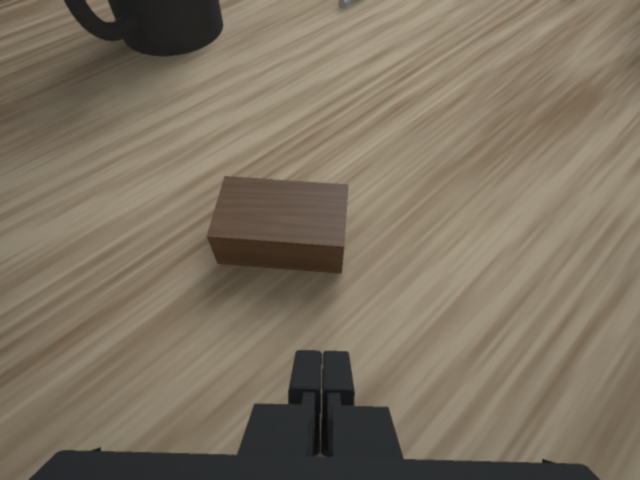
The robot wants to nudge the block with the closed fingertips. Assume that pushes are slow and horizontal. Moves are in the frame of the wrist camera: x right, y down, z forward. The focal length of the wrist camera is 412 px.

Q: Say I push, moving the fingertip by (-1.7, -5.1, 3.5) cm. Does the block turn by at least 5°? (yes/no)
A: no
